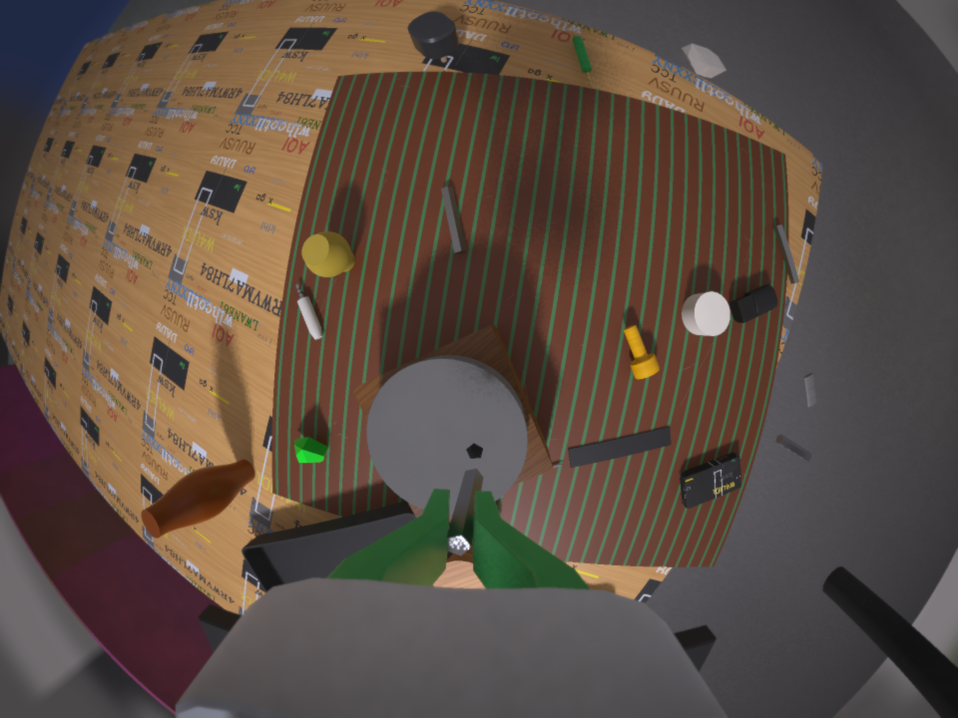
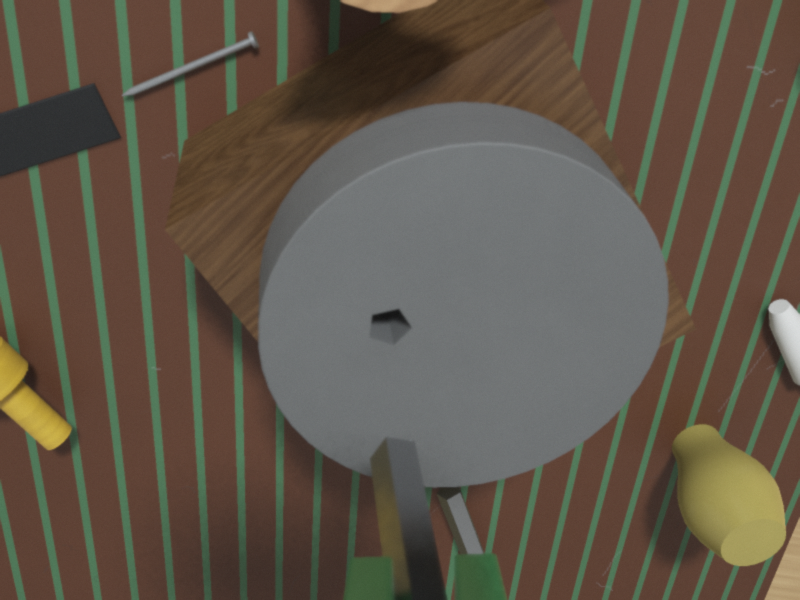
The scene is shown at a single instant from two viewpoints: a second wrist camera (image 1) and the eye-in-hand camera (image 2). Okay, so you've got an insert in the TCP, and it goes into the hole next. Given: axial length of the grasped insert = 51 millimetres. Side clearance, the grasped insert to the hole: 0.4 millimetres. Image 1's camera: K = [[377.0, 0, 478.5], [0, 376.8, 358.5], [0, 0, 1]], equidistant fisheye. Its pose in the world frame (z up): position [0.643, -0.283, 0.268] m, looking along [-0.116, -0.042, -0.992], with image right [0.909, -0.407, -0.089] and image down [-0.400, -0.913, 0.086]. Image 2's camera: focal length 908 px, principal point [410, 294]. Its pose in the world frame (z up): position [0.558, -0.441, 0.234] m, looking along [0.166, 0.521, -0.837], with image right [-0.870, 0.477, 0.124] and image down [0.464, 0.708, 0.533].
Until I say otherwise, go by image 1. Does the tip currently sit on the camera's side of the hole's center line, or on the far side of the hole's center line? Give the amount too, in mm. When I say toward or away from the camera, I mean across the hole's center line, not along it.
Camera's side, 2 mm
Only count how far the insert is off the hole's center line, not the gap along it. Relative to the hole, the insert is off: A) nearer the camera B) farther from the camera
A
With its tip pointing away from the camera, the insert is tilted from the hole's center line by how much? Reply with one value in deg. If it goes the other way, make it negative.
-5
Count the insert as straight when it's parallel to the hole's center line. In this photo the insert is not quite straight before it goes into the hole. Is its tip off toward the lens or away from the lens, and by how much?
Toward the lens, 5°
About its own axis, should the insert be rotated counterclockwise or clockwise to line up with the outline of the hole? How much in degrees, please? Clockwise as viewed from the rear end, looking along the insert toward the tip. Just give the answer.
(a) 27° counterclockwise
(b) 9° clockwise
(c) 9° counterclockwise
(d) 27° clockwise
a
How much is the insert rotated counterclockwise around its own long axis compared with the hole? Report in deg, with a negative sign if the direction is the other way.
-27
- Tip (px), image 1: [473, 476]
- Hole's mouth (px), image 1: [474, 451]
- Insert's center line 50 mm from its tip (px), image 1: [457, 544]
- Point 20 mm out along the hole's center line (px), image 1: [470, 464]
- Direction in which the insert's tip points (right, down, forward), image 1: [0.09, -0.17, 0.98]
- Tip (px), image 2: [395, 455]
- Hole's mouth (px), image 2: [389, 326]
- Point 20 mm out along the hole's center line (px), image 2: [399, 383]
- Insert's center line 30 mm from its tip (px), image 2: [415, 577]
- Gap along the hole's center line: 39 mm
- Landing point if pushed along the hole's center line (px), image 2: [375, 333]
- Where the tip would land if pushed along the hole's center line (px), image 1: [480, 449]
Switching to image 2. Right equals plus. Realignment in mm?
3 mm
